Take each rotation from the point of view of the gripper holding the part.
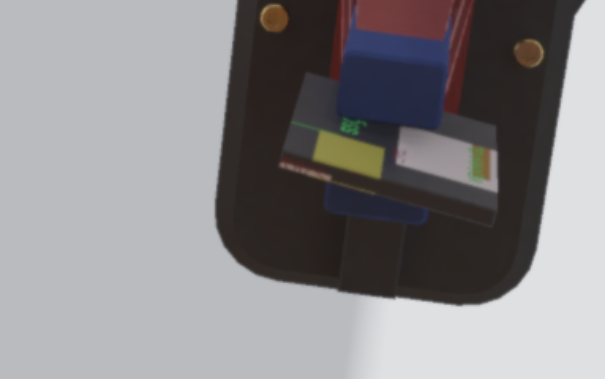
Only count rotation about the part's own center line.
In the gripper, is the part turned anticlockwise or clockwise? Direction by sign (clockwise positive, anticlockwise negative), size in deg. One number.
-8
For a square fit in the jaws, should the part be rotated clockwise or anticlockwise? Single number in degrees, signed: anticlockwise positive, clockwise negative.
-8
